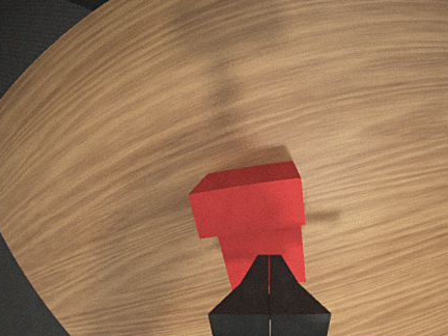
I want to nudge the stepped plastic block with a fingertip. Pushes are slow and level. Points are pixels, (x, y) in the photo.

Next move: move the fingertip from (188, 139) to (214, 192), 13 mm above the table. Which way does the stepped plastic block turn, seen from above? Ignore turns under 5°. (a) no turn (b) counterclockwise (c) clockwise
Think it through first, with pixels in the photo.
In the photo, it goes mostly down.
The center of mass is at (255, 217).
The push's line passes left of the center of mass.
Pushing down, left of the center of mass, turns it counterclockwise.
Answer: b
